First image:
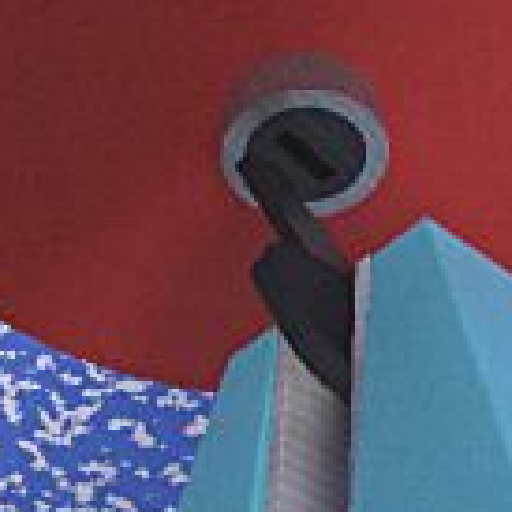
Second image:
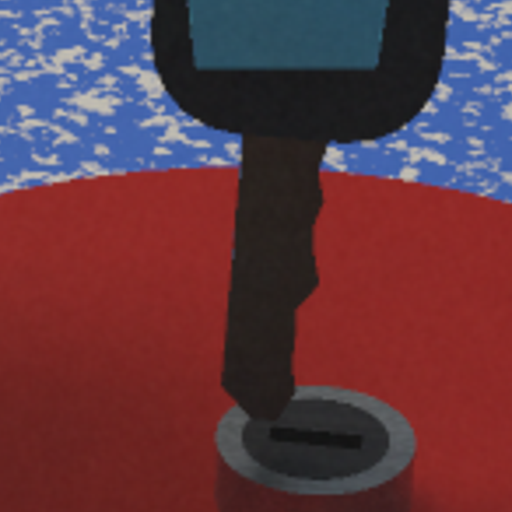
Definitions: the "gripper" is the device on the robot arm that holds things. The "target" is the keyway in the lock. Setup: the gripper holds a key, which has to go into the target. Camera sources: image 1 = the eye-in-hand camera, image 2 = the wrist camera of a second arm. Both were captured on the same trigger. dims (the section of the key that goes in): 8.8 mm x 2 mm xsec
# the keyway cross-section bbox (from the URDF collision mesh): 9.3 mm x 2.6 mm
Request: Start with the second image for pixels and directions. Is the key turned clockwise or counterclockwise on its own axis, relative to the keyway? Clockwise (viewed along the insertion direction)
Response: Counterclockwise
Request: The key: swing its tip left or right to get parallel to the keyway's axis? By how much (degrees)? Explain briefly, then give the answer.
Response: Tip at (263,417)
30 mm back along its center line: (291,109)
If it were straight, that would be at (271,139)
The difference has a component of 17.6 px right
At about 10.79 px/mm, that's 17.6 / 10.79 = 1.6 mm
Its tail end leans asin(1.6 / 30) = 3° that way, so its tip points left
Answer: Right, 3°
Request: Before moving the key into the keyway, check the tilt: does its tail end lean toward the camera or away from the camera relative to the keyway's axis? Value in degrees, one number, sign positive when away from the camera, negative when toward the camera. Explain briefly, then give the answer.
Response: If it were straight, the key would be seen about 57° from end-on
It's seen about 76° from end-on
Its tail end leans 76 - 57 = 19° away from the camera, so its tip points toward the camera
Answer: 19
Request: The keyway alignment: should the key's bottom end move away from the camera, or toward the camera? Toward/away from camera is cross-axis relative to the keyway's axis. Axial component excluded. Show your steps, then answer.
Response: The second image: tip at (263,417), keyway at (315,438)
The first image: tip at (261,164), keyway at (305,155)
Let g be the gap along the axis, d the offset away from the second image's camera, and s the offset to the right in the second image
s ≈ -5.2 mm
In the second image it looks 1.8 mm out along the axis: 0.84 g + 0.55 d + 0.01 s = 1.8
In the first image it looks 0.6 mm out along the axis: 0.65 g - 0.52 d + 0.56 s = 0.6
Solving: g = 3.6 mm, d = -2.2 mm
Answer: Away
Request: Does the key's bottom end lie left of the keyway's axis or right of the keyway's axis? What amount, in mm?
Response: Left, 5.2 mm
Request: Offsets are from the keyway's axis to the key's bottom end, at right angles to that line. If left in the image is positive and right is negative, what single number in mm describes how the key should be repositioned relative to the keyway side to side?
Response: -5.2 mm
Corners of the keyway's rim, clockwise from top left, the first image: (271,138), (288,127), (338,172), (321,183)
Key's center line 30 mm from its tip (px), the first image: (347,297)
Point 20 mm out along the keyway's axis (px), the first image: (314,272)
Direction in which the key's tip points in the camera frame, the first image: [-0.35, -0.56, 0.76]
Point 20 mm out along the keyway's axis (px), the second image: (323,261)
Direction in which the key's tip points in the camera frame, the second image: [-0.10, 0.96, 0.26]
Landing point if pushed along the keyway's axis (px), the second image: (262,448)
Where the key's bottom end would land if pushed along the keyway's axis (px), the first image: (260,144)
